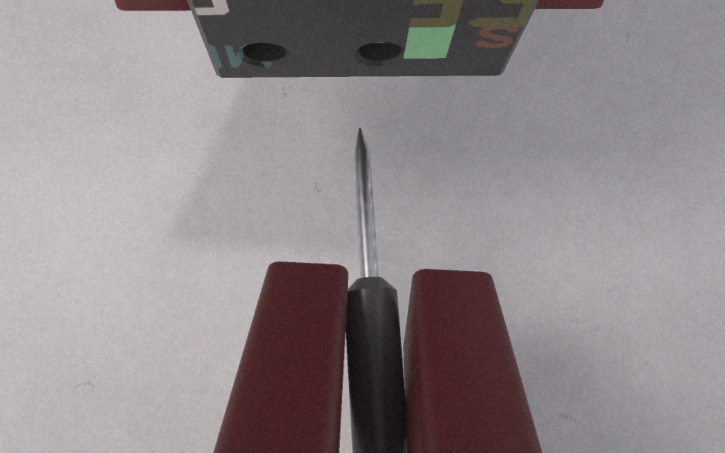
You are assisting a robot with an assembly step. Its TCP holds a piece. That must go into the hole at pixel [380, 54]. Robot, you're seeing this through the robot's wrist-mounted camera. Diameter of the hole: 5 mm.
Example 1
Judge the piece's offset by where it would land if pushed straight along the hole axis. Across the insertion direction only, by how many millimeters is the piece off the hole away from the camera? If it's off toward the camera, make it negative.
+9.3 mm

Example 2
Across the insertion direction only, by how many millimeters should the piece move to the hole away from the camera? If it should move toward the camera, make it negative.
-9.3 mm

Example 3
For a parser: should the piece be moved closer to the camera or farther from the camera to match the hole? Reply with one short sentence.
It should be moved closer to the camera.

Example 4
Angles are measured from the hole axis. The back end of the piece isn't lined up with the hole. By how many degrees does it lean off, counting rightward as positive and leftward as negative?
+2°

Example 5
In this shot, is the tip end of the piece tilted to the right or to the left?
It's tilted to the left.

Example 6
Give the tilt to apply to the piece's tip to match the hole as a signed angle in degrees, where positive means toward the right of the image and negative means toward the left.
+2°

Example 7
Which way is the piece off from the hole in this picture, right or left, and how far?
Left, 2.7 mm
